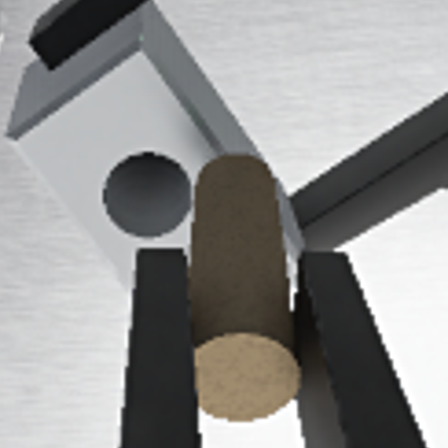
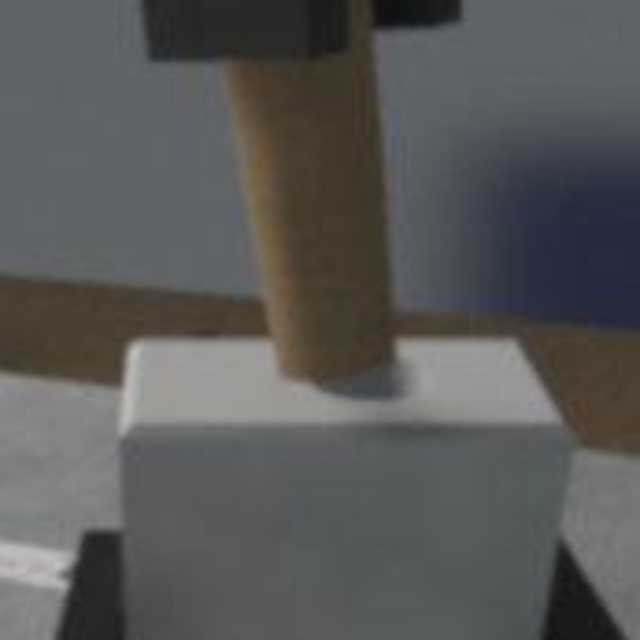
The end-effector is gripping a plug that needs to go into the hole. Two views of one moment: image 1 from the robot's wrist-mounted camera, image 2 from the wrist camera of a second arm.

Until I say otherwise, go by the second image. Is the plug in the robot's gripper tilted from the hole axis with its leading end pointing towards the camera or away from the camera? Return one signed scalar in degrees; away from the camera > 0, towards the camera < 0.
-10

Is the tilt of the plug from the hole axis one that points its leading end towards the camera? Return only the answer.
yes

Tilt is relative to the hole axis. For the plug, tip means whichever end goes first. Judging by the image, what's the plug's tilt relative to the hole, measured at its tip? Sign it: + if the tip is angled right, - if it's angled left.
11°

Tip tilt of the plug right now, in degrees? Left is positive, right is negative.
-11°

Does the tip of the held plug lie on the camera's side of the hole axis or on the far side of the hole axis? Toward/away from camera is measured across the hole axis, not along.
camera's side

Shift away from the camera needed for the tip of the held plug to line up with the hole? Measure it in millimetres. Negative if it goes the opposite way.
11.9
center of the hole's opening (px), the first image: x=148, y=195
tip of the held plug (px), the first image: x=235, y=187
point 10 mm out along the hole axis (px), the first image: x=149, y=220
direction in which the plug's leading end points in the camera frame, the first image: [0.06, -0.64, 0.77]
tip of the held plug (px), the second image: x=337, y=366
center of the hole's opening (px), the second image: x=366, y=376
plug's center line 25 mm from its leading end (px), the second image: x=301, y=81
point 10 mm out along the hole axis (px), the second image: x=373, y=282
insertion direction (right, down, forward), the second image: [0.00, 0.84, 0.54]
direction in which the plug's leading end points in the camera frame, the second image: [0.17, 0.92, 0.36]
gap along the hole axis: 5.7 mm
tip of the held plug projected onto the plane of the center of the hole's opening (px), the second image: x=334, y=422
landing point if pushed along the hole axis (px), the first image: x=232, y=174

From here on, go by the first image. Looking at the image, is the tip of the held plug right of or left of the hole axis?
right

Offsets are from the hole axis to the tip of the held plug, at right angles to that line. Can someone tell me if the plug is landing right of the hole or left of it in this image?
It's landing right of it.

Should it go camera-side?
No.
